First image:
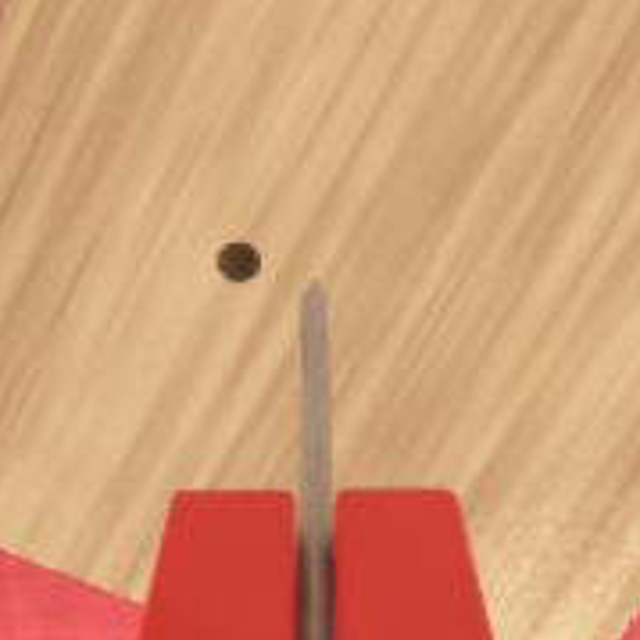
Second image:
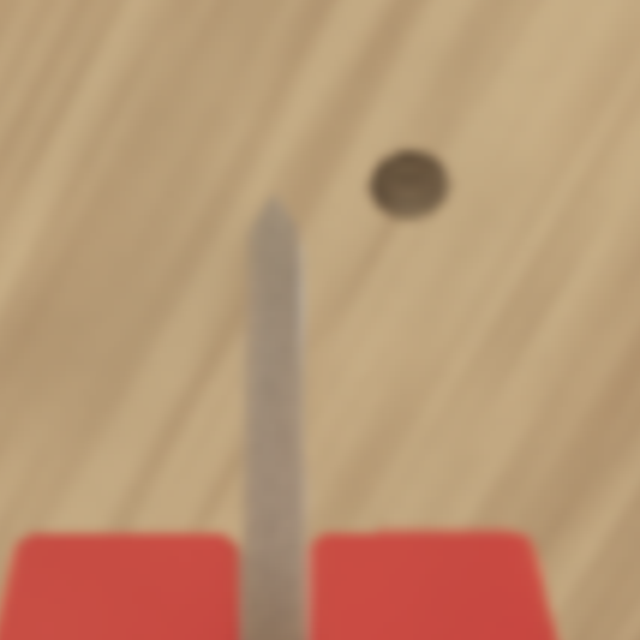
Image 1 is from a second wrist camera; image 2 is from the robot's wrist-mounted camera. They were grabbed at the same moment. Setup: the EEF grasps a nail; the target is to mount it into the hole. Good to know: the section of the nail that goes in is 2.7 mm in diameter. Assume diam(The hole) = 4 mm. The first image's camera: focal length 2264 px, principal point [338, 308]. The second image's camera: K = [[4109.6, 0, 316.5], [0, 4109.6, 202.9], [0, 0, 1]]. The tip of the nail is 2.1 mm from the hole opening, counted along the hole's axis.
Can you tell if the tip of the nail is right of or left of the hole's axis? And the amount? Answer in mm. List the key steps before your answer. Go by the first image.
Tip at [314, 279], hole at [238, 262]
Gap along the axis ≈ 2.1 mm
Pushed straight in, it lands at [314, 267]
Its miss has a component of 75.6 px right
Scale that way ≈ 11.6 px/mm
Offset = 75.6 / 11.6 = 6.5 mm
Final answer: 6.5 mm right

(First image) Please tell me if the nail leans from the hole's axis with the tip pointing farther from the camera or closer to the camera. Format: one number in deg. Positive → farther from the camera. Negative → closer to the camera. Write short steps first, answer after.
Tip at [314, 279]
30 mm back along its center line: [314, 477]
If it were straight, that would be at [314, 477]
The difference has a component of 0.0 px farther from the camera
At about 11.21 px/mm, that's 0.0 / 11.21 = 0.0 mm
Its back end leans asin(0.0 / 30) = 0° that way
Final answer: 0

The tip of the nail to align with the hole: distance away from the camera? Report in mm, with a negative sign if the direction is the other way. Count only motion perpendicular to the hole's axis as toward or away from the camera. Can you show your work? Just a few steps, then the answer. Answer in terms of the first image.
The first image: tip at [314, 279], hole at [238, 262]
The second image: tip at [274, 197], hole at [409, 185]
Let g be the gap along the axis, d the offset away from the first image's camera, and s the offset to the right in the first image
s ≈ 6.5 mm
In the first image it looks 1.1 mm out along the axis: 0.48 g + 0.88 d - 0.03 s = 1.1
In the second image it looks 0.2 mm out along the axis: 0.5 g - 0.86 d - 0.09 s = 0.2
Solving: g = 2.1 mm, d = 0.3 mm
Final answer: -0.3
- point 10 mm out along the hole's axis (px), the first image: [235, 320]
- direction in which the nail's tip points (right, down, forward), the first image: [-0.01, -0.50, 0.87]
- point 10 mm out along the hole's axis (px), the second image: [416, 293]
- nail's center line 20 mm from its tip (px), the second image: [274, 427]
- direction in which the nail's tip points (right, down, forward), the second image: [-0.01, -0.50, 0.87]
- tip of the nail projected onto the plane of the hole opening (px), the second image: [273, 175]
